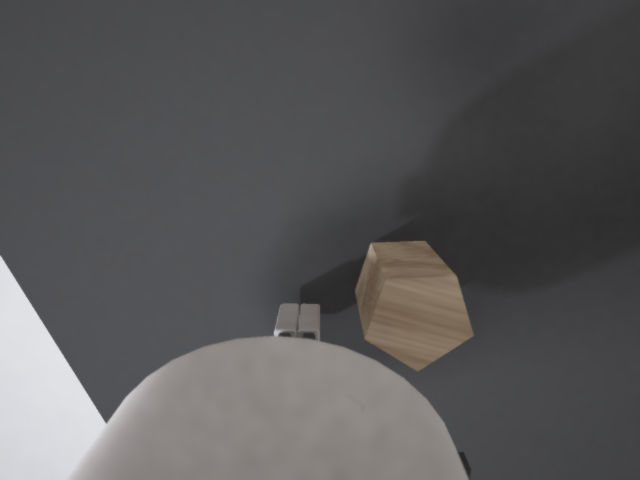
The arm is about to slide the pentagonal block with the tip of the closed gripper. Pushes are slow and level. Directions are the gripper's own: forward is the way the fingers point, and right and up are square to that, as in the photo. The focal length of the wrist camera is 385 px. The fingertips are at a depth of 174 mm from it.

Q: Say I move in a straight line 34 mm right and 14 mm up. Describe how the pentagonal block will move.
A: It slides along with almost no turn.

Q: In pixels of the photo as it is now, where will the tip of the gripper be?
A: [376, 289]

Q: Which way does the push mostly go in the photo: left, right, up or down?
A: right

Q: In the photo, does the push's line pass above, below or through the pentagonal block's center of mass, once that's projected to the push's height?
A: Through it
